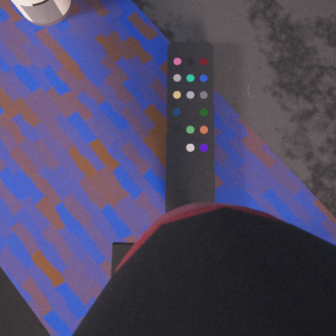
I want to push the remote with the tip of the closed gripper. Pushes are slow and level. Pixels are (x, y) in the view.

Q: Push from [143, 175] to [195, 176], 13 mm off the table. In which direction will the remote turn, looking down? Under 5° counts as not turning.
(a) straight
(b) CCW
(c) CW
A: b
